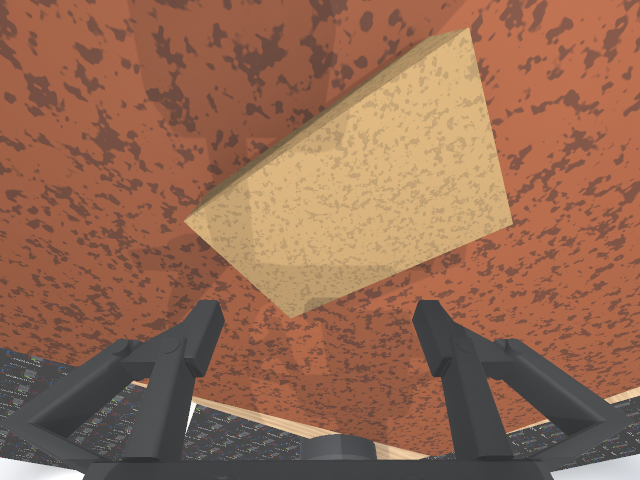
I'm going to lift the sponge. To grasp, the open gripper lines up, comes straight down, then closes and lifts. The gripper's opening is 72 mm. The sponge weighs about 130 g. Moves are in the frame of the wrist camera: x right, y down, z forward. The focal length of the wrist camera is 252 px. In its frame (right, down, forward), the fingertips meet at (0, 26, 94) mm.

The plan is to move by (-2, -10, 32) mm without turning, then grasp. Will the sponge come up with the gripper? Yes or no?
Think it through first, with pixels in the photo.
Open fingertips: (242, 272) and (386, 272)
Their height above the table: 9 mm
Way in: clear.
The fingers overlap it by 18 mm from their tips.
They meet a corner or a slope.
That's too steep for friction to hold.
Answer: No

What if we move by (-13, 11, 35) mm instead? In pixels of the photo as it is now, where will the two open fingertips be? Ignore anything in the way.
(224, 312) and (364, 312)

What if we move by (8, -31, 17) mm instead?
(255, 228) and (417, 228)

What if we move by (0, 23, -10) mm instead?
(210, 388) and (425, 388)

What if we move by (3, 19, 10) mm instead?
(239, 351) and (413, 350)

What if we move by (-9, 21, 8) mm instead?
(207, 358) and (385, 358)

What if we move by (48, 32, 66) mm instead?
(338, 330) and (450, 330)

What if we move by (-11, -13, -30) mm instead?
(135, 290) and (415, 290)
